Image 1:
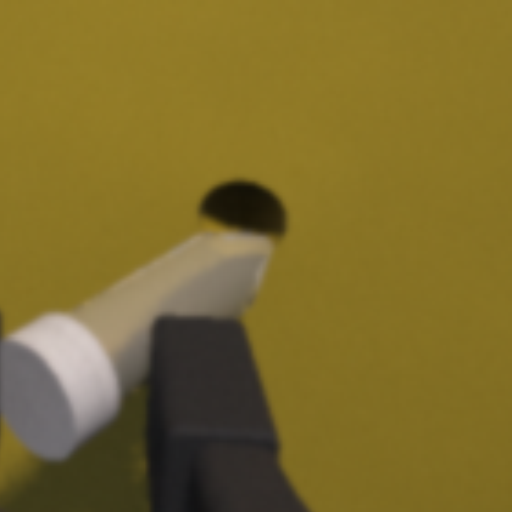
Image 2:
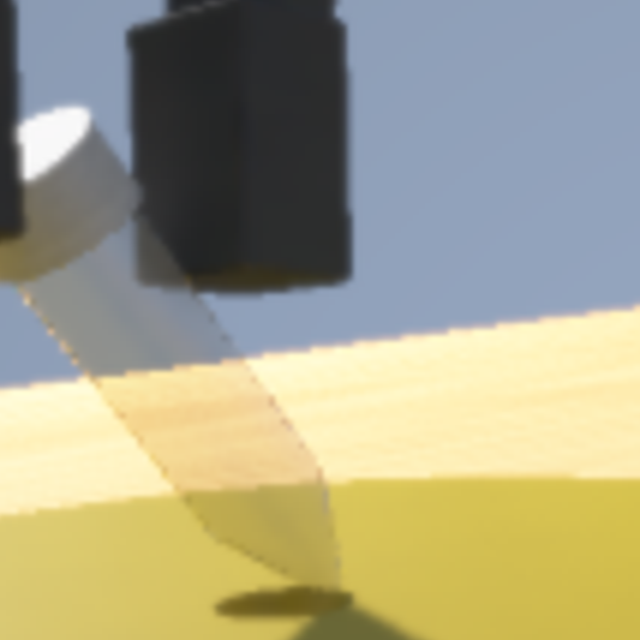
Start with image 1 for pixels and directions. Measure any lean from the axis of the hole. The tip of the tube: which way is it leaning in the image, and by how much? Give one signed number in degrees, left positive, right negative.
-32°

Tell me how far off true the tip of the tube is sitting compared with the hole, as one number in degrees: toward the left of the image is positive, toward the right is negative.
-32°

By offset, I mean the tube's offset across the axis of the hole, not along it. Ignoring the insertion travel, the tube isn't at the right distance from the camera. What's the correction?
Bring it closer to the camera.

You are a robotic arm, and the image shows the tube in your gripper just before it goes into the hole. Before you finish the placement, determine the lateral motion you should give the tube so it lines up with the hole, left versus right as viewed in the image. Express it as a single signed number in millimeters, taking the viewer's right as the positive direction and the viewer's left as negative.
-3.1 mm

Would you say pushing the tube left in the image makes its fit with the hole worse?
No
